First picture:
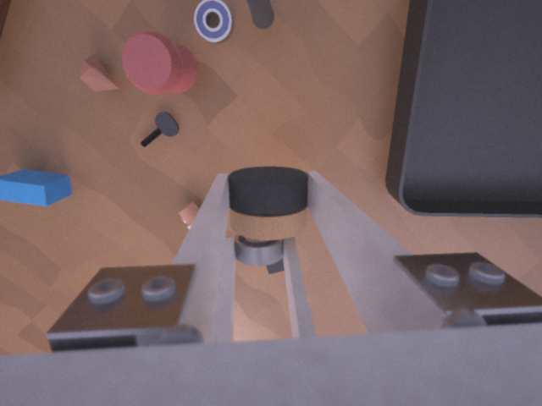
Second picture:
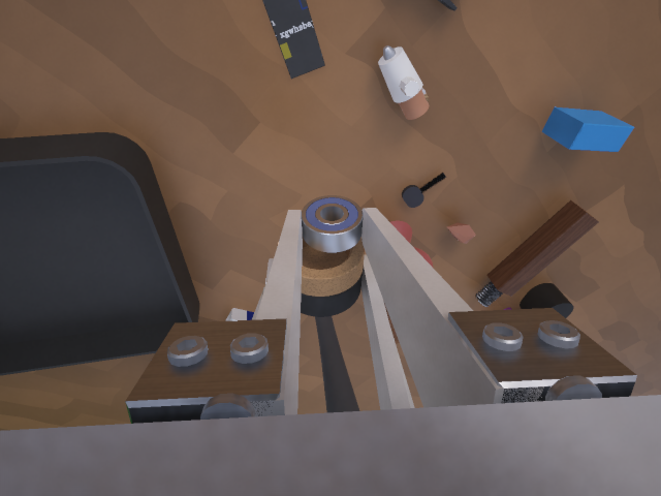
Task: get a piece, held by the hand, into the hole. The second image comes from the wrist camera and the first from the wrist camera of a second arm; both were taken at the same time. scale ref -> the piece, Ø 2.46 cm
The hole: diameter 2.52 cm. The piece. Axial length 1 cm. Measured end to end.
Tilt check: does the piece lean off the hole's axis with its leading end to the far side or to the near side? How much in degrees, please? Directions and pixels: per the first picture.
Far side, 1.1°
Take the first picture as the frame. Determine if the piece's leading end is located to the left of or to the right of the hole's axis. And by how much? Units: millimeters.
Left, 4.8 mm
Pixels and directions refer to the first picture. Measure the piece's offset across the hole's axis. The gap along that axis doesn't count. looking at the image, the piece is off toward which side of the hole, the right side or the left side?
the left side
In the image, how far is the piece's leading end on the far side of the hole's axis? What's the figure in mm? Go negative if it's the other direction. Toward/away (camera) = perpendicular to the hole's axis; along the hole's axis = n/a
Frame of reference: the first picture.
0.8
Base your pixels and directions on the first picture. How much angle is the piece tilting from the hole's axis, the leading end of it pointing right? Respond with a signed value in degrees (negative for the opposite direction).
-0.9
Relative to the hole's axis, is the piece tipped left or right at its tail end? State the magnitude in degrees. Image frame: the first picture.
Right, 0.9°
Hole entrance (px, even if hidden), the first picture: (268, 224)
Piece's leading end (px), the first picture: (259, 237)
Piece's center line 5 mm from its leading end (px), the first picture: (259, 246)
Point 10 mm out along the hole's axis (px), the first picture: (268, 243)
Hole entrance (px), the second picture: (320, 246)
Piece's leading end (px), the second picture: (332, 231)
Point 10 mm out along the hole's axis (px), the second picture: (320, 228)
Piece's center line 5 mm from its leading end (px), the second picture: (331, 222)
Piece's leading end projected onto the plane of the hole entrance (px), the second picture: (331, 244)
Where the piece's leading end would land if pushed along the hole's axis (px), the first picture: (258, 224)
